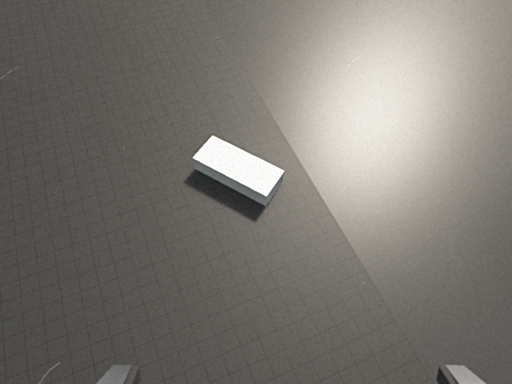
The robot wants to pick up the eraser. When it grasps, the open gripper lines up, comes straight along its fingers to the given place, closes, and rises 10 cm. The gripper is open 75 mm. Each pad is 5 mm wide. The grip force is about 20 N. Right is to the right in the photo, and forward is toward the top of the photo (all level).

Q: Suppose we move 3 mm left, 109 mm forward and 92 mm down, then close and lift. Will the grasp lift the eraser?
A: No
